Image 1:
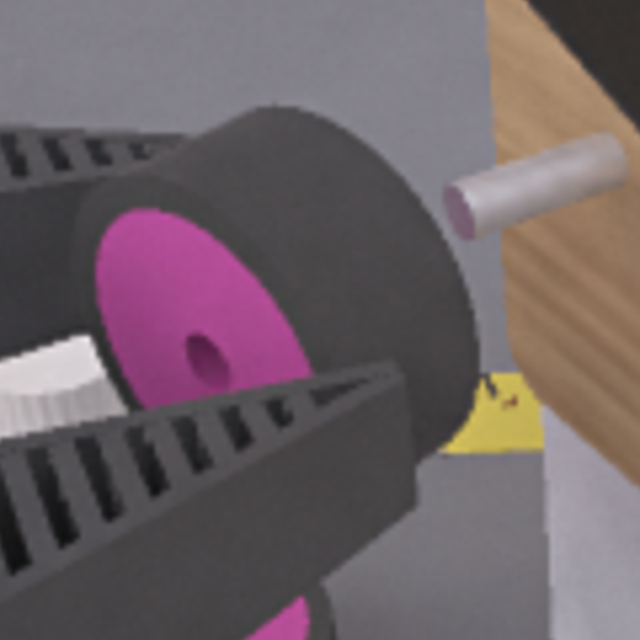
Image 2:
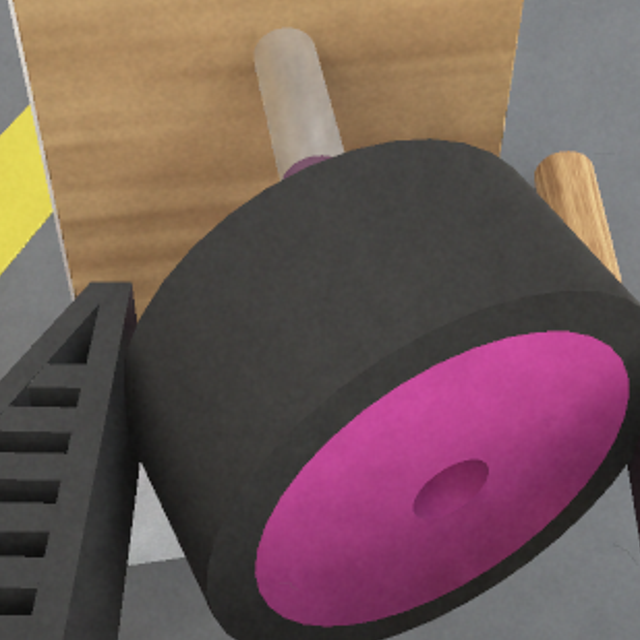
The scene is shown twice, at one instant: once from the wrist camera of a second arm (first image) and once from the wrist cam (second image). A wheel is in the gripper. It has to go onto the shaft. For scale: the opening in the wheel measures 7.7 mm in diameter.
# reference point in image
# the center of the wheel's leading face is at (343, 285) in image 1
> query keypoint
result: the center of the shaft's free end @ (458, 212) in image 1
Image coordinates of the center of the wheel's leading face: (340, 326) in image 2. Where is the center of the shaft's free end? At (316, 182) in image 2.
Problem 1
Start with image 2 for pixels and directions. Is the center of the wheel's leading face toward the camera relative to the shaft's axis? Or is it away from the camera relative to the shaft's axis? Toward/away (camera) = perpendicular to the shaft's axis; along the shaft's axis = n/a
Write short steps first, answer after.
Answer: Image 2: leading end at (340, 326), shaft at (316, 182)
Image 1: leading end at (343, 285), shaft at (458, 212)
Let g be the gap along the axis, d the offset away from image 2's camera, and s the offset to the right in image 2
s ≈ -1.0 mm
In image 2 it looks 14.4 mm out along the axis: 0.68 g + 0.73 d = 14.4
In image 1 it looks 3.5 mm across the axis (down is positive): 0.91 d + 0.4 s = 3.5
Solving: g = 16.6 mm, d = 4.3 mm
So: away
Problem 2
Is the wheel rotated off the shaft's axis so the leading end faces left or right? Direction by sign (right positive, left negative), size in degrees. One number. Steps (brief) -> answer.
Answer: Leading end at (340, 326)
20 mm back along its center line: (442, 477)
If it were straight, that would be at (381, 496)
The difference has a component of 64.4 px right
At about 11.4 px/mm, that's 64.4 / 11.4 = 5.6 mm
Its rear end leans asin(5.6 / 20) = 16° that way, so its leading end points left
So: -16
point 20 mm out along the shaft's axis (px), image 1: (314, 263)
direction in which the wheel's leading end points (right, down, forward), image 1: [0.60, -0.50, 0.63]
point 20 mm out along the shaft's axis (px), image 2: (351, 322)
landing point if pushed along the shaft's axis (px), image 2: (313, 213)
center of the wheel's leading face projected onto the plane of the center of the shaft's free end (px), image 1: (460, 242)
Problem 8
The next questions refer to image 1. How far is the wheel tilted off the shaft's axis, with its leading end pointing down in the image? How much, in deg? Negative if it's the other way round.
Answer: -8
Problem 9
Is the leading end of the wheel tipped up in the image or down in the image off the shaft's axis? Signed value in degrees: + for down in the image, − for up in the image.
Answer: -8
